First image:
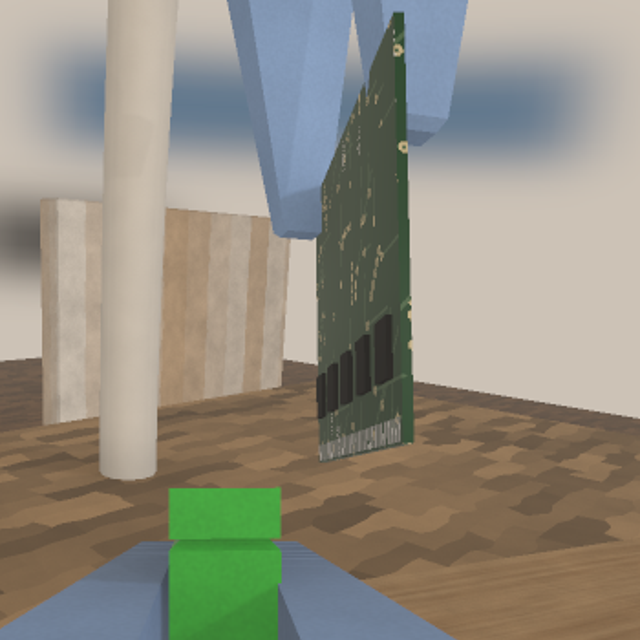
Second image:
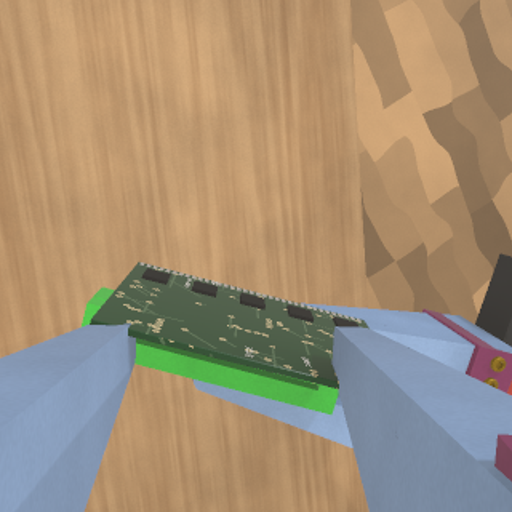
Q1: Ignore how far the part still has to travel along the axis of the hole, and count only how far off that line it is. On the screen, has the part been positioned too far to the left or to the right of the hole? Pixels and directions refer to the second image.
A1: It has been positioned too far to the right.
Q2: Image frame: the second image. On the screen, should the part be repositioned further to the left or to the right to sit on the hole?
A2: It should be repositioned further to the left.
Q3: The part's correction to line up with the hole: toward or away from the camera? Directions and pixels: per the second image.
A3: Away
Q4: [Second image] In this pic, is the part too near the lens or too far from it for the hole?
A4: Too near
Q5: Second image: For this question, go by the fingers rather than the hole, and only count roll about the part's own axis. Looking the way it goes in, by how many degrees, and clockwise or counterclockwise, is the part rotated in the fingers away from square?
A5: It's rotated 12.8° clockwise away from square.
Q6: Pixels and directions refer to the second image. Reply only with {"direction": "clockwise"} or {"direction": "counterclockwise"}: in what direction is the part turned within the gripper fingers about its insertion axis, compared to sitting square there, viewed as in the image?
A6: {"direction": "clockwise"}
